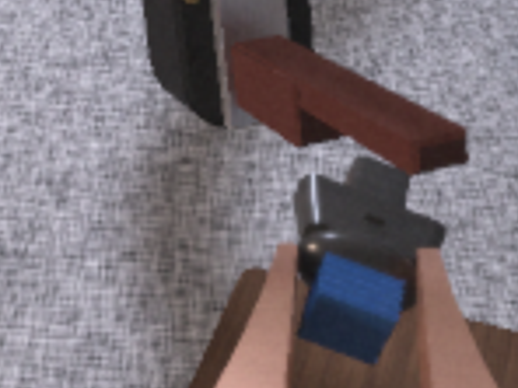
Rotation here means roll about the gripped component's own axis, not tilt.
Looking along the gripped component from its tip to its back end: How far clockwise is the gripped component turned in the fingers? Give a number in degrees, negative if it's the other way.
-19
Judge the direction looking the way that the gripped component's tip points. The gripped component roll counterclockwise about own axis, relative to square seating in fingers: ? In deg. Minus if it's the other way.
-19
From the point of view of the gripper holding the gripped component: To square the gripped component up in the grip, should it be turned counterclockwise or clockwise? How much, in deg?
19° counterclockwise
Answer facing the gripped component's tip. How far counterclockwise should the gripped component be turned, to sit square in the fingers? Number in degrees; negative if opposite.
-19
